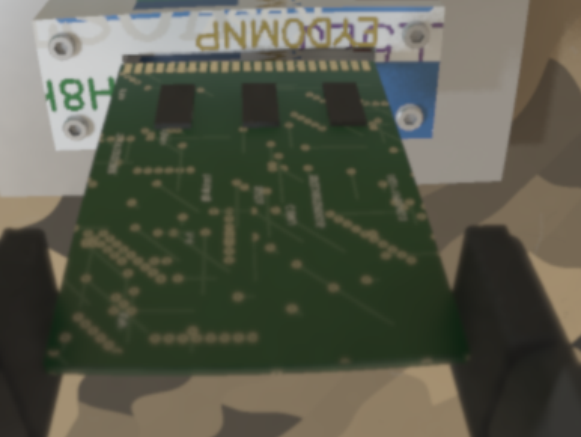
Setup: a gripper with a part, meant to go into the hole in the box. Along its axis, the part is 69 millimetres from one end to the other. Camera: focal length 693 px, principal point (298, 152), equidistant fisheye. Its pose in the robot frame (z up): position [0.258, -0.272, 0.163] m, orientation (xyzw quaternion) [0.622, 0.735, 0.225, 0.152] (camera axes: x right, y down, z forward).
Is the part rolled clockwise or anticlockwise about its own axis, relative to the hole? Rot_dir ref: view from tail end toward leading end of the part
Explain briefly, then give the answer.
Across its leading end, its midline runs from (123, 66) to (371, 64)
Matched to the hole, that would run from (124, 70) to (371, 60)
So it's rolled about 2° clockwise
So: clockwise
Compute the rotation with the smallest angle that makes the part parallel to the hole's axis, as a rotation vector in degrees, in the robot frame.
[2, -4, 0]
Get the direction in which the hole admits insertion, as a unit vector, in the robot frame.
[0.00, 0.00, -1.00]
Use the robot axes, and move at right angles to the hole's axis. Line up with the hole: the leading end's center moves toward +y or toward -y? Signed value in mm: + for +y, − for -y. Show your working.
Move to the right ≈ 0.1 mm, along [-0.13, 0.99, 0.00]
Move further from the camera ≈ 0.0 mm, along [0.99, 0.13, 0.00]
y: 0.1 × 0.99 + 0.0 × 0.13 = 0.1 mm
So: 0.1
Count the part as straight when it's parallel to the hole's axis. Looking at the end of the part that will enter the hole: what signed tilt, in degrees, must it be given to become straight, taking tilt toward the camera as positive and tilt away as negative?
-4°
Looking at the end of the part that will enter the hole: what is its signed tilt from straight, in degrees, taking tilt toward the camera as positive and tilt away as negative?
4°
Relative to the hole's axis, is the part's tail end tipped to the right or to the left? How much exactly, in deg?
right, 1°
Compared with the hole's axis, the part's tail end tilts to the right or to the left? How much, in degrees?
right, 1°
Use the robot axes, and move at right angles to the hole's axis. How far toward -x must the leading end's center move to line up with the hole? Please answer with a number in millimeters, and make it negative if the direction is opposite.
0.0
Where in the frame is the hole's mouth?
(248, 56)
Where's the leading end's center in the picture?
(247, 64)
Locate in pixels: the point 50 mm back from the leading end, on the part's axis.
(253, 252)
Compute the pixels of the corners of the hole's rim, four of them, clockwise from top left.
(121, 54), (376, 46), (375, 60), (123, 68)
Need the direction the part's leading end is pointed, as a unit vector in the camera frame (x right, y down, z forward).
[-0.07, -0.58, 0.81]
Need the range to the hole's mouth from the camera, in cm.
13.3 cm
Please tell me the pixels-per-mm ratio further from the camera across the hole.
4.8
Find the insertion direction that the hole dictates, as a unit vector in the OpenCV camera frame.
[-0.06, -0.52, 0.85]
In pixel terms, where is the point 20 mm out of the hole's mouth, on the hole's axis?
(247, 104)
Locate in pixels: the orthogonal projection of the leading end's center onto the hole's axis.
(248, 64)
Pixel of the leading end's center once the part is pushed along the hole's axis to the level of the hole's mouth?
(247, 56)
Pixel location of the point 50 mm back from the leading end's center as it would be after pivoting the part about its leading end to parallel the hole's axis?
(245, 229)
